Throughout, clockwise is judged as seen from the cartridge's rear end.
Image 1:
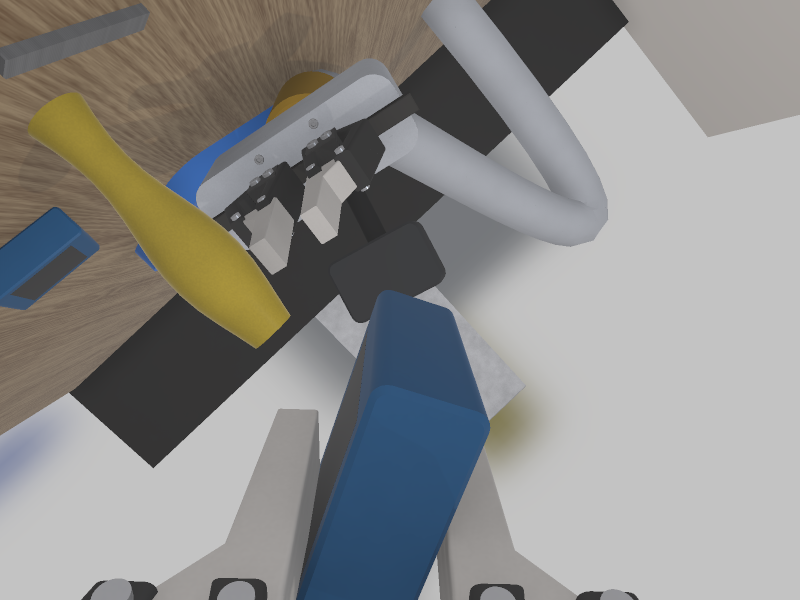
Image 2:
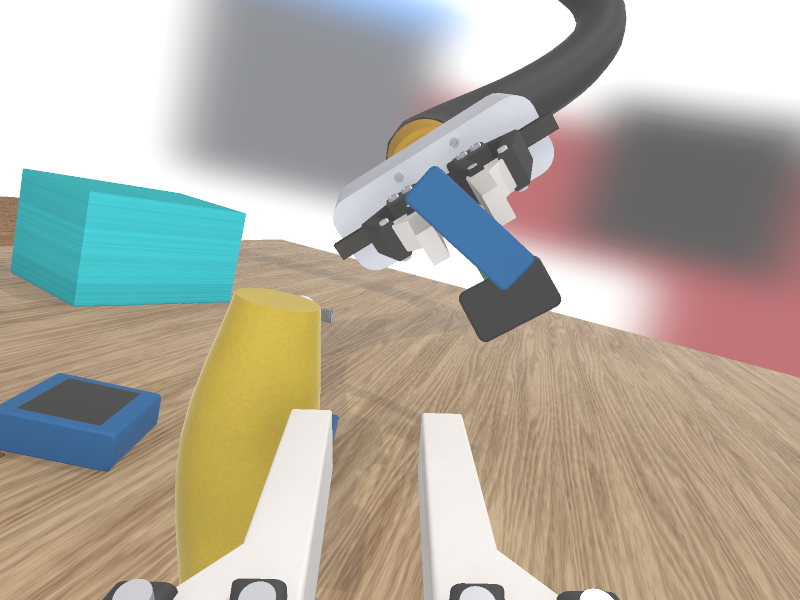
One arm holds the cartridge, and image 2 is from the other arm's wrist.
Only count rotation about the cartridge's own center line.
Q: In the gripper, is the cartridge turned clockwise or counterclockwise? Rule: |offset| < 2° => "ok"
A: clockwise
